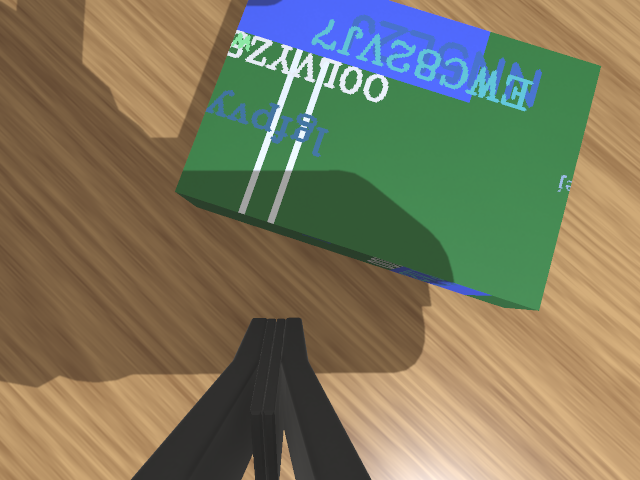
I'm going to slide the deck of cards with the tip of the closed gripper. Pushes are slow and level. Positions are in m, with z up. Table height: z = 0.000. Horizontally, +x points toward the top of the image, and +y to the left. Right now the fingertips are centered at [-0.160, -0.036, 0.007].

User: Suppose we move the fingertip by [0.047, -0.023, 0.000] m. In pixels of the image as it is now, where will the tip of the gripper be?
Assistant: [359, 185]

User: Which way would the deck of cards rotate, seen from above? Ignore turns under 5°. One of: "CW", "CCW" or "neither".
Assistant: neither
